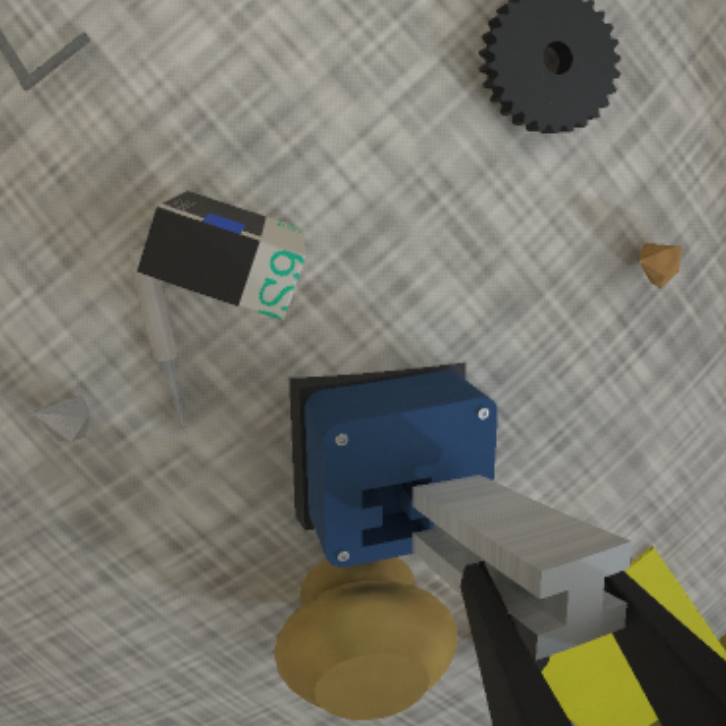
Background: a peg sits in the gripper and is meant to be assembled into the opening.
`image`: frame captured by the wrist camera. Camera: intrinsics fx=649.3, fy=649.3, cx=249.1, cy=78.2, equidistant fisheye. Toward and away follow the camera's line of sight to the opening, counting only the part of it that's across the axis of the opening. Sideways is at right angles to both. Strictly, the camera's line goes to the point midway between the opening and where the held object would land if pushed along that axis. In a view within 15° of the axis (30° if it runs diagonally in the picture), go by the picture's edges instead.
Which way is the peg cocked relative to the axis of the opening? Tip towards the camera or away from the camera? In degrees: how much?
Away, 13°

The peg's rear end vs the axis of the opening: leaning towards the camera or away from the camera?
Towards

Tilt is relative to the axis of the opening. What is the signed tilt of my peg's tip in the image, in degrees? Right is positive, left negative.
-7°

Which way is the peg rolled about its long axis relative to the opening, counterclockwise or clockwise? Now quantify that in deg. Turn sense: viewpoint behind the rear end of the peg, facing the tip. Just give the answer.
Clockwise, 3°

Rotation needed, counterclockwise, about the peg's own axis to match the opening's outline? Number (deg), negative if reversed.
3

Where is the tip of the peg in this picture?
(447, 513)

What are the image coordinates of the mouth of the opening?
(396, 513)

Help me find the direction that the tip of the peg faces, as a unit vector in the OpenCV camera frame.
[-0.10, 0.35, 0.93]

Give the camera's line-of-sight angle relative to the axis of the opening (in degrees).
38°

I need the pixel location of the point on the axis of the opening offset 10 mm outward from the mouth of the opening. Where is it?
(407, 528)

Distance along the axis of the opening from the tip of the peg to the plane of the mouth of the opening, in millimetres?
10.6 mm

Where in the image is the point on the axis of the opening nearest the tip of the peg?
(407, 529)

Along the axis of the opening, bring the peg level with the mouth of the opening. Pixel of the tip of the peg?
(434, 497)

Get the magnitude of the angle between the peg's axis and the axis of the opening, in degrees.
14°
